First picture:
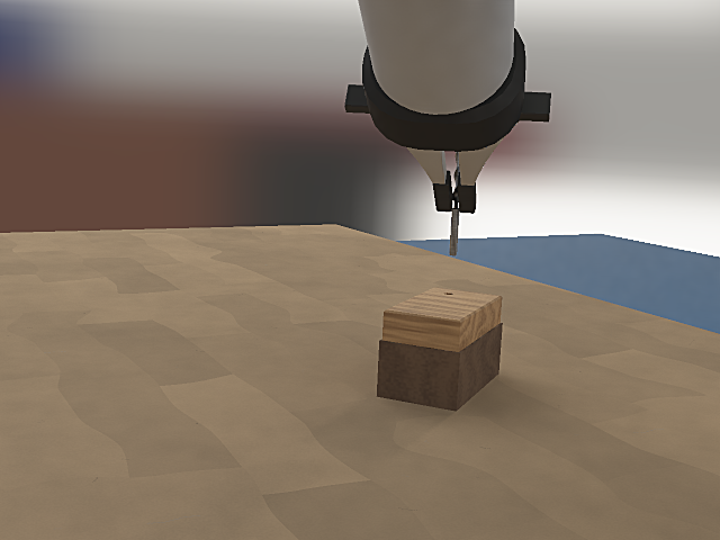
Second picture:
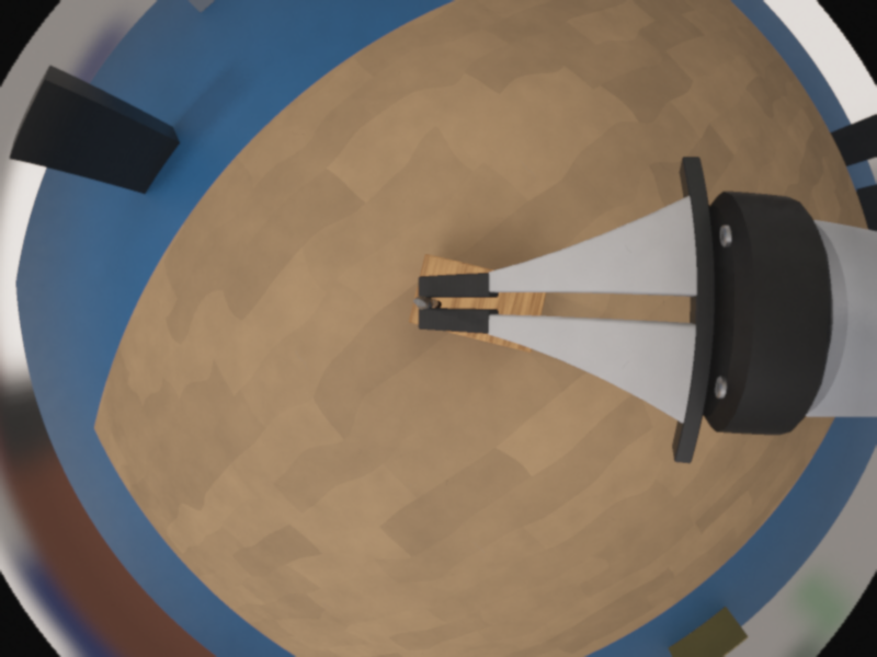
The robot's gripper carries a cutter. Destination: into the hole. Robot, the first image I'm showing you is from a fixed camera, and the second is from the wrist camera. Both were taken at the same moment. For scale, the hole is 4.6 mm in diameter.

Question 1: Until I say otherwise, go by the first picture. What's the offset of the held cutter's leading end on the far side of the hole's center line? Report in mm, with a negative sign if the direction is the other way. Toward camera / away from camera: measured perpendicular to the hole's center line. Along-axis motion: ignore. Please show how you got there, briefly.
Leading end at (452, 255), hole at (448, 293)
Gap along the axis ≈ 21.1 mm
Pushed straight in, it lands at (450, 293)
Its miss has a component of 0.1 px farther from the camera
Scale that way ≈ 0.36 px/mm
Offset = 0.1 / 0.36 = 0.3 mm
Final answer: 0.3
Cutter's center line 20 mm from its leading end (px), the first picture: (455, 218)
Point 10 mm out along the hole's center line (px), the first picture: (449, 275)
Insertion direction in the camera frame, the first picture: [-0.04, 0.98, 0.18]
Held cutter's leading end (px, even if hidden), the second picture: (433, 302)
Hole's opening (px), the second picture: (437, 304)
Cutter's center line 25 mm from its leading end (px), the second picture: (429, 302)
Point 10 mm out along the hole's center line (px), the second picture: (436, 304)
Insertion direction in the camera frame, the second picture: [0.07, -0.08, 0.99]
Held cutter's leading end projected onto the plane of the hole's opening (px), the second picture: (437, 302)
